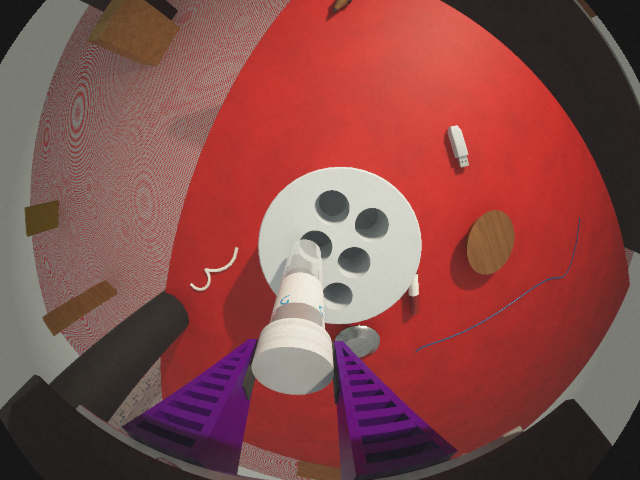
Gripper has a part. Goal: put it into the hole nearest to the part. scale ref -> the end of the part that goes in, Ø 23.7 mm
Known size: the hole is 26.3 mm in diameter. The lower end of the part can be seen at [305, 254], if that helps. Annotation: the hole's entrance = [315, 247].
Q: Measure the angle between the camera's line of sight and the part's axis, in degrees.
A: 23°
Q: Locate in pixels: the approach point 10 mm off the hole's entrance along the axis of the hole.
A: [314, 250]
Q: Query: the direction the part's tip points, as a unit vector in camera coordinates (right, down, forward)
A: [0.00, -0.33, 0.94]
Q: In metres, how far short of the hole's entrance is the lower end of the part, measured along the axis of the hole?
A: Can't tell exactly from this far: probably 0.0000 to 0.0160 m. A closer look would help.
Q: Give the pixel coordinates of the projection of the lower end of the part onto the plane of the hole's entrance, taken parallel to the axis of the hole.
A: [306, 251]
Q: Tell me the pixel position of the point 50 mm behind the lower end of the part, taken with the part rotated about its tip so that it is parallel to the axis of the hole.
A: [293, 282]
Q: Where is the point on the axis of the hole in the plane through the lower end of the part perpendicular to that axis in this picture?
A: [314, 249]
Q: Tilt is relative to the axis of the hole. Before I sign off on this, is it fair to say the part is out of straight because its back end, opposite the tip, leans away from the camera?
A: Yes
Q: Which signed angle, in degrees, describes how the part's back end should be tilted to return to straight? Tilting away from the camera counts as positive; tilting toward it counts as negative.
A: -3°
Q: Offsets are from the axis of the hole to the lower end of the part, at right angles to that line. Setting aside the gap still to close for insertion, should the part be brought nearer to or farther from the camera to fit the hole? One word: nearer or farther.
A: nearer
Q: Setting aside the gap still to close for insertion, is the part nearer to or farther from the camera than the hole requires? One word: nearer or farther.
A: farther
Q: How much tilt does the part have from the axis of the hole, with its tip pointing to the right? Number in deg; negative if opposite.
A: -6
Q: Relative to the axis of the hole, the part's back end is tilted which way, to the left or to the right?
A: right
